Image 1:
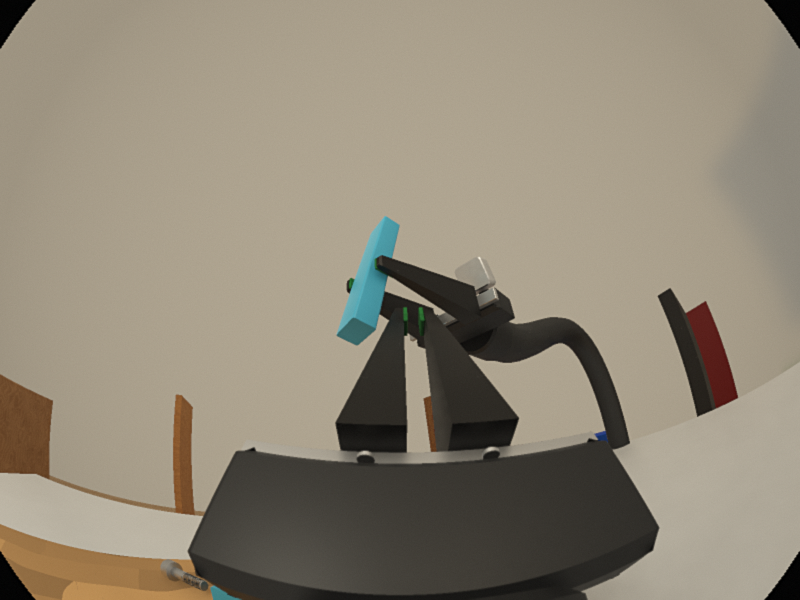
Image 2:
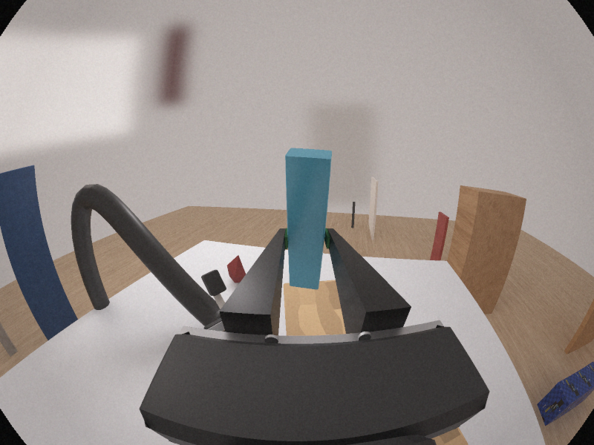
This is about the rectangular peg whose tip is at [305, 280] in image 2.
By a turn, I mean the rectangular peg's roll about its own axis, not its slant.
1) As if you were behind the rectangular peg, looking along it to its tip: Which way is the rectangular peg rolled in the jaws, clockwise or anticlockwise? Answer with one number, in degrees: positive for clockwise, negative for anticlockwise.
10
